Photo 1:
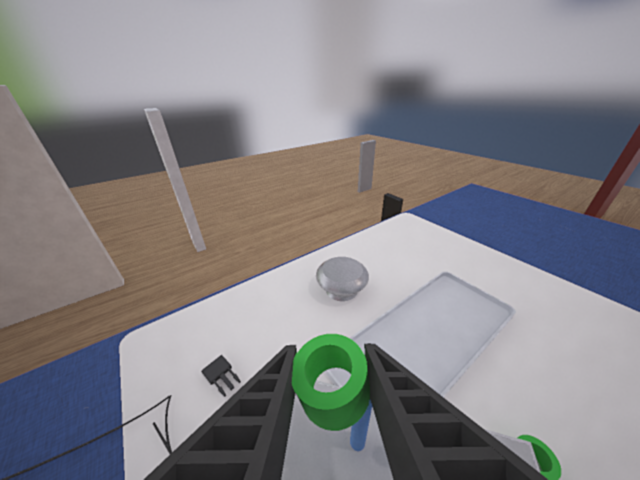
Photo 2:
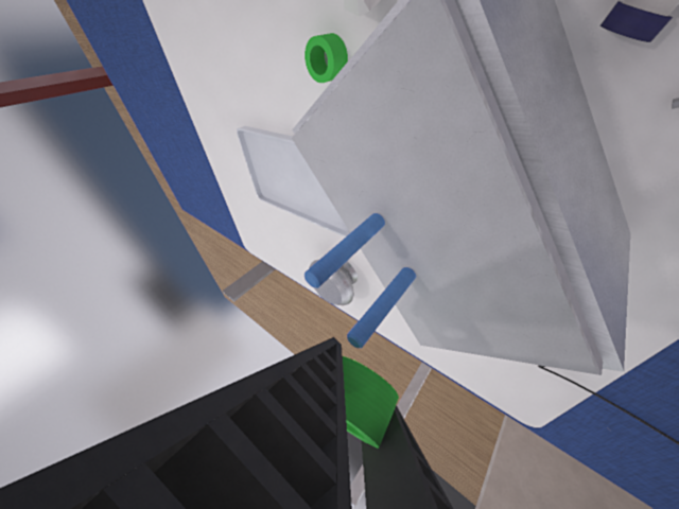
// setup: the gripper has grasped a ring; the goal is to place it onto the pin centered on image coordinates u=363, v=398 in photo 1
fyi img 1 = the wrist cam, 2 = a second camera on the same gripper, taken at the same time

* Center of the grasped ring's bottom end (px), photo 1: (335, 389)
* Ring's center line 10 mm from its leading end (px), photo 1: (331, 377)
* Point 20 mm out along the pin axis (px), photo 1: (367, 374)
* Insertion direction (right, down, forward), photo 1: [0.02, 0.84, 0.55]
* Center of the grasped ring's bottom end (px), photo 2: (364, 377)
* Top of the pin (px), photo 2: (353, 342)
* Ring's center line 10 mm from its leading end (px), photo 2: (352, 401)
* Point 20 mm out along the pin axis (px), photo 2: (321, 382)
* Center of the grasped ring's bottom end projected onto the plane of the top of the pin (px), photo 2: (372, 365)
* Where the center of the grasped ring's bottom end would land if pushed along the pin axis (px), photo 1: (334, 396)
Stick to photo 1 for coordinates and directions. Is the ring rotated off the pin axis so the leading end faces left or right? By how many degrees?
9° right
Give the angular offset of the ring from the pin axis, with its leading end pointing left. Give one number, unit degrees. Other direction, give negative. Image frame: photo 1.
-9
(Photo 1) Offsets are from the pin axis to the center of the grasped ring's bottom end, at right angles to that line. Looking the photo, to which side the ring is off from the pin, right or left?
Left
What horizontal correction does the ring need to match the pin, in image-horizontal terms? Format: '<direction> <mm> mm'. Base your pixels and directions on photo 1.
right 13 mm
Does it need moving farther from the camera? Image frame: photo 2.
No.
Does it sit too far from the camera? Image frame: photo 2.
Yes.
